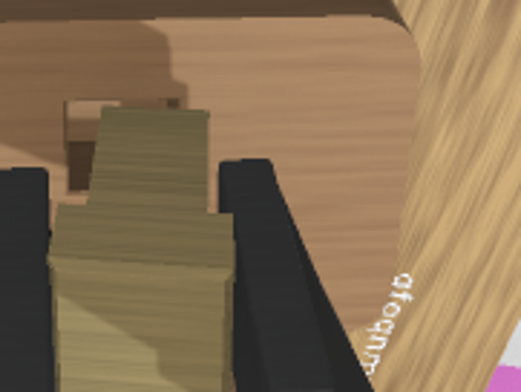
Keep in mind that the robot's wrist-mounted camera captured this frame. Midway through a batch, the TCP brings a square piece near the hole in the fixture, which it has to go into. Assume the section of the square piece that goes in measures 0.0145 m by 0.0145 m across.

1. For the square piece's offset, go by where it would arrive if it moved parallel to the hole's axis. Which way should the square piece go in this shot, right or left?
It should go left.
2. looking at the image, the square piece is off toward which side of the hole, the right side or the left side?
the right side
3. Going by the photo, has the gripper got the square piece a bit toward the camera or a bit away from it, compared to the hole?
A bit toward the camera, 1 mm.
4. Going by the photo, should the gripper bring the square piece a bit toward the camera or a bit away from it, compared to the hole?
A bit away from the camera, 1 mm.
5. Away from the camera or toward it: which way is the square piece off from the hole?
toward
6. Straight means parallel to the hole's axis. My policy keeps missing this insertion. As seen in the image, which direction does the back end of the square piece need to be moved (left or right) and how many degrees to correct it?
Right, 9 degrees
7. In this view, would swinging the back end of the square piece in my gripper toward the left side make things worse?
Yes
